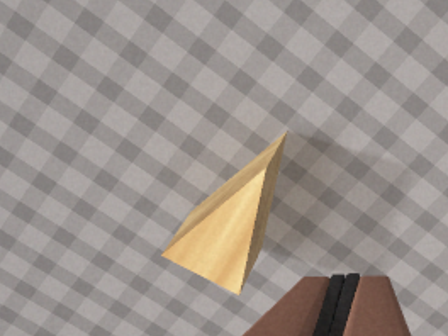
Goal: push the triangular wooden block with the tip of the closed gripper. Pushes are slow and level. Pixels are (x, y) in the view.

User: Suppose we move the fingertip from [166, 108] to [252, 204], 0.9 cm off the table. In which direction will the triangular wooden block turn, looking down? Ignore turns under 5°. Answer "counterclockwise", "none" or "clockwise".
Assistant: clockwise
